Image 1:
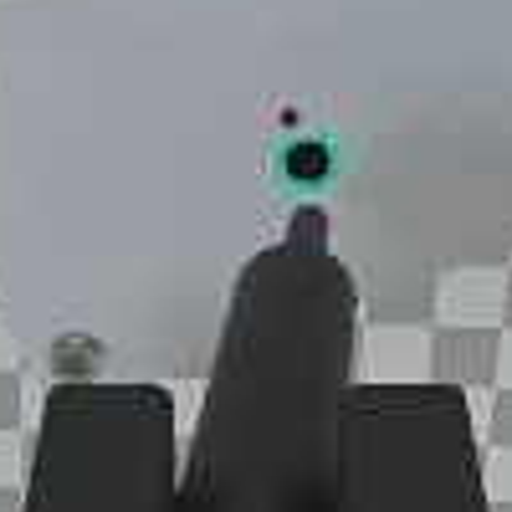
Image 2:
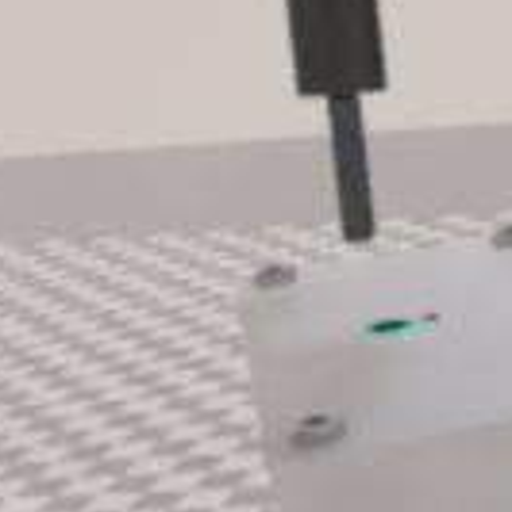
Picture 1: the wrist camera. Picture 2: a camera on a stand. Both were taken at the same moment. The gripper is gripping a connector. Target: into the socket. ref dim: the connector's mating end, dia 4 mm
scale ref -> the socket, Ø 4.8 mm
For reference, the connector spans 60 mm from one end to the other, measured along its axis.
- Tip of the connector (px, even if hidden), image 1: (309, 221)
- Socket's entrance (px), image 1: (307, 161)
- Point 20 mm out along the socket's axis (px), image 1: (314, 242)
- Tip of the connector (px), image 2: (359, 241)
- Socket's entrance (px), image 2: (388, 326)
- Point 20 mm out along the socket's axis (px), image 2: (362, 168)
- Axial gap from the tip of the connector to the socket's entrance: 11.0 mm
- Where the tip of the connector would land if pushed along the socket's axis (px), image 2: (374, 326)
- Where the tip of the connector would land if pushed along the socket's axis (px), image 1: (306, 178)
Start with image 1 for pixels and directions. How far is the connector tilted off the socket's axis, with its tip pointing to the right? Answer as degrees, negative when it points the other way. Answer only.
6
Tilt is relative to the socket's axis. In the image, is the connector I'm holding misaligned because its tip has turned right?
Yes
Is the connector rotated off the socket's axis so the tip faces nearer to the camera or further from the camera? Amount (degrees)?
Further, 2°
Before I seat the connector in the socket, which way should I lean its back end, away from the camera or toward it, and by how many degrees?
Away from the camera, by 2 degrees.
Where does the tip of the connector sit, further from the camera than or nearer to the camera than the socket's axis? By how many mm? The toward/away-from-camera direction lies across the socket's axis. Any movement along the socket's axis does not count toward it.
Further, 1.8 mm
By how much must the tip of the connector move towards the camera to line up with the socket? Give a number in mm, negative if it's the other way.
1.8
